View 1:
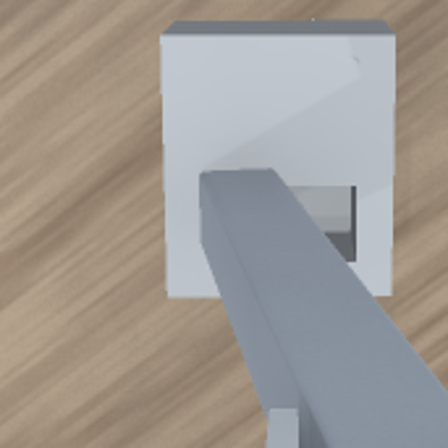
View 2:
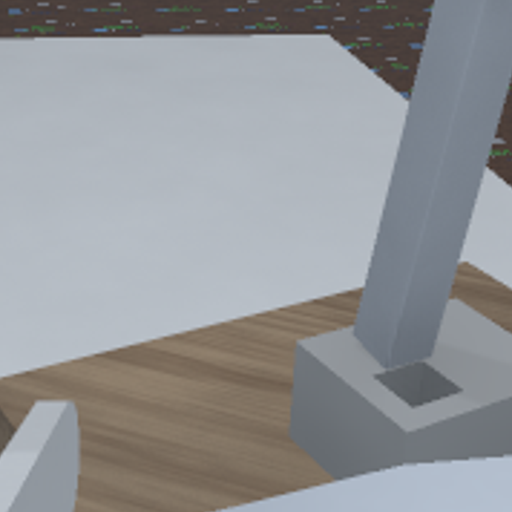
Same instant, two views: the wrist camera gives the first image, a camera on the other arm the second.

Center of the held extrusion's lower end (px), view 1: (238, 207)
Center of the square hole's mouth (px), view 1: (316, 224)
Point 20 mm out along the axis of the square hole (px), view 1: (319, 256)
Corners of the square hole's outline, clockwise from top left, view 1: (276, 185), (356, 185), (356, 261), (277, 262)
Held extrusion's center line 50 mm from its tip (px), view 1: (285, 292)
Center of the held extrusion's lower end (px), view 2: (392, 344)
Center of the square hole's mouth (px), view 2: (417, 383)
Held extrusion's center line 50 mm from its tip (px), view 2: (437, 172)
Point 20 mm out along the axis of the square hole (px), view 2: (426, 307)
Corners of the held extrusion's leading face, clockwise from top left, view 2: (350, 332), (398, 320), (433, 356), (385, 370)
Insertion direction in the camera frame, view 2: [-0.07, 0.95, 0.30]
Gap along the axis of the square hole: 1.6 mm
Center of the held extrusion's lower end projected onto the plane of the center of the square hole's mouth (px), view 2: (391, 350)
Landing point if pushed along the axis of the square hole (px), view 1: (238, 205)
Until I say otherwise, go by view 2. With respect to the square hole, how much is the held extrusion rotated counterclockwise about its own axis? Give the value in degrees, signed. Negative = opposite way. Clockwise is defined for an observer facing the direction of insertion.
0
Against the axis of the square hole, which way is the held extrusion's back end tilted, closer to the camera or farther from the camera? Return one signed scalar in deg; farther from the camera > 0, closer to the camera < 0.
-8
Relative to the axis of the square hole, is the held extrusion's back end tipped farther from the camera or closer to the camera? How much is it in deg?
Closer, 8°
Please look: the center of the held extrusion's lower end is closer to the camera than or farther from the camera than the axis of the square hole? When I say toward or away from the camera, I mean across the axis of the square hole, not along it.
Farther
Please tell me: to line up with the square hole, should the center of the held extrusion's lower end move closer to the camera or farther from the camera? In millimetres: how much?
Closer, 14.1 mm
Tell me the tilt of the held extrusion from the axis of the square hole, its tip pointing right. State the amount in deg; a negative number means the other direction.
-7
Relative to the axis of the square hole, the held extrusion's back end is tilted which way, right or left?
Right
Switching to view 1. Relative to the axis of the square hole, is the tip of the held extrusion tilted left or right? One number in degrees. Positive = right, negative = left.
-11
